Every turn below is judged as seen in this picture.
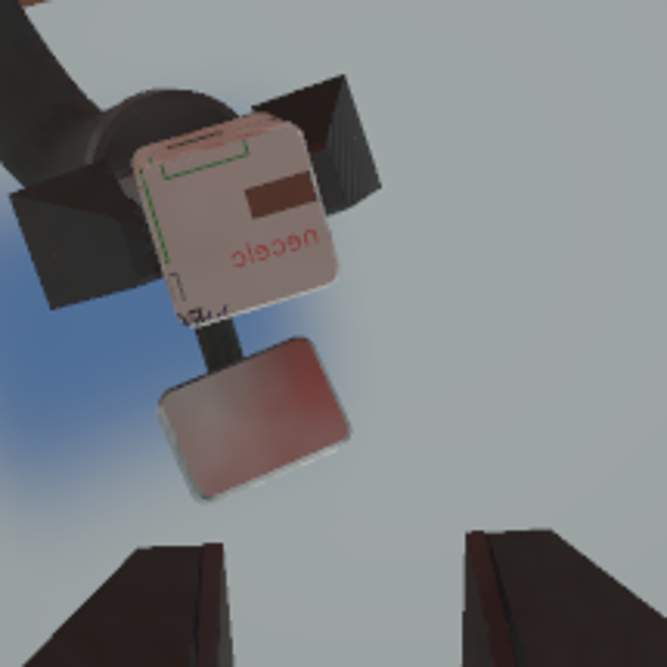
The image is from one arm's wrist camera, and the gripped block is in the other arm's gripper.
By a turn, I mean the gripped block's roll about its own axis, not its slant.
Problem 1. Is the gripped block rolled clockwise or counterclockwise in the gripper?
clockwise
